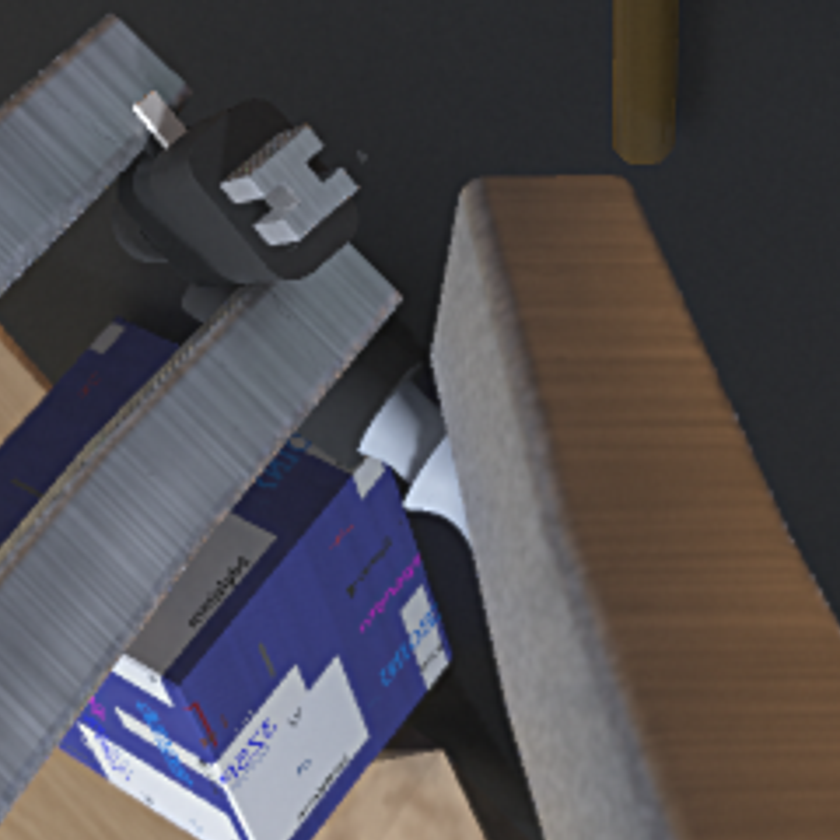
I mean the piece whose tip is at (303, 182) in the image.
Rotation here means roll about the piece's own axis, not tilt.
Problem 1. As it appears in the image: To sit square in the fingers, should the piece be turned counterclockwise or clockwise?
Counterclockwise

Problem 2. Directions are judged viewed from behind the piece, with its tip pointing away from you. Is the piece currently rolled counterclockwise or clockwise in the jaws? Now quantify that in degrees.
Counterclockwise, 5 degrees

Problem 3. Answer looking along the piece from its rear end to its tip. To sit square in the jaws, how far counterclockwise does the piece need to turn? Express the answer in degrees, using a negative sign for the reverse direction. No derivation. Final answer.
-5

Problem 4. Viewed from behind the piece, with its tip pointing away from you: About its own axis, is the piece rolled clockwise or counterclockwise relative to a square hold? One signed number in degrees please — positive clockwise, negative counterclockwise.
-5
